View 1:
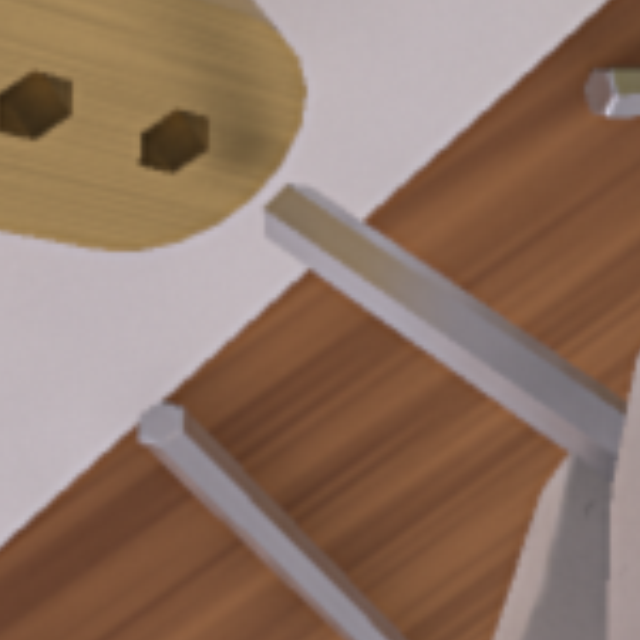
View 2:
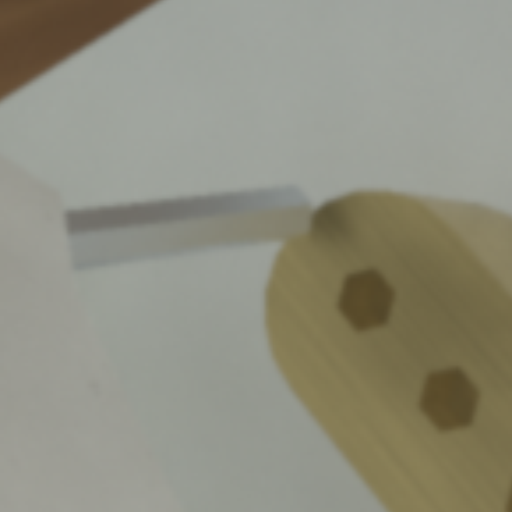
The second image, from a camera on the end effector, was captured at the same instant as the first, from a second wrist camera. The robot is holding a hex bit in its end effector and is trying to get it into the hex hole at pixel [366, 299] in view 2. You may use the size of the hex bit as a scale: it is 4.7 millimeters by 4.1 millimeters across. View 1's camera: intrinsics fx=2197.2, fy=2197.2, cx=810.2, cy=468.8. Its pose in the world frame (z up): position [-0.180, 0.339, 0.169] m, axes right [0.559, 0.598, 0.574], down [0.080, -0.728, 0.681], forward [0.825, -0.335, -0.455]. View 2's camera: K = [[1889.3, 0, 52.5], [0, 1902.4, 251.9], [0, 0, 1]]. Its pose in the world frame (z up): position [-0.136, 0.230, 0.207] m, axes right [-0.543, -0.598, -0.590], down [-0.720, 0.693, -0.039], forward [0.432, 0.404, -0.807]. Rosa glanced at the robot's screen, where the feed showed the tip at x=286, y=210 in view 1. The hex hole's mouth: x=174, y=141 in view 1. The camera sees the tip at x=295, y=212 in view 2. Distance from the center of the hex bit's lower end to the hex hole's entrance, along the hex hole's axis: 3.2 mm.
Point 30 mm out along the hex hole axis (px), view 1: x=395, y=448
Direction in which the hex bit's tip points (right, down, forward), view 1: [-0.73, -0.48, 0.48]
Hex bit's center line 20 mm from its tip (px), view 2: x=123, y=234
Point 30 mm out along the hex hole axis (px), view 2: x=172, y=291
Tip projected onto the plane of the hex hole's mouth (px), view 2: x=313, y=214
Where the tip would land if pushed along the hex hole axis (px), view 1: x=265, y=181
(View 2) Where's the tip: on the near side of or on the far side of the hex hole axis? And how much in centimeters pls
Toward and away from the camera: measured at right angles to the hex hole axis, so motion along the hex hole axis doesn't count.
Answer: Far side, 0.6 cm
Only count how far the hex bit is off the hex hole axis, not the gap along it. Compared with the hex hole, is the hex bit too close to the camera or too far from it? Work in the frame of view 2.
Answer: Too far
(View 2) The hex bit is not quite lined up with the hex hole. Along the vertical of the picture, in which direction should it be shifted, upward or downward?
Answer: Downward
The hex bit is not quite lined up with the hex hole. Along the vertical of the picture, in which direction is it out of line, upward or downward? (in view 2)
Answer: Upward
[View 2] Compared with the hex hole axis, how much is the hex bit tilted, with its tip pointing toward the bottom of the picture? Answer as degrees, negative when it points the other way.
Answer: -9
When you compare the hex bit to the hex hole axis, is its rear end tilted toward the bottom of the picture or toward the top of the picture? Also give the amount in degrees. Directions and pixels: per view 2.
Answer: Down, 9 deg
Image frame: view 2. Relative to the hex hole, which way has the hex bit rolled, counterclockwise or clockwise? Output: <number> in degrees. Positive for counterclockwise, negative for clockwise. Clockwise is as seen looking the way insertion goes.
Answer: +3
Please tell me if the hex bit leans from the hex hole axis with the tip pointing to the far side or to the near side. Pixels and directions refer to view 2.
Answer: Near side
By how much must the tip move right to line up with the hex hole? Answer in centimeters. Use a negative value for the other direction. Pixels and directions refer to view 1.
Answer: -0.3
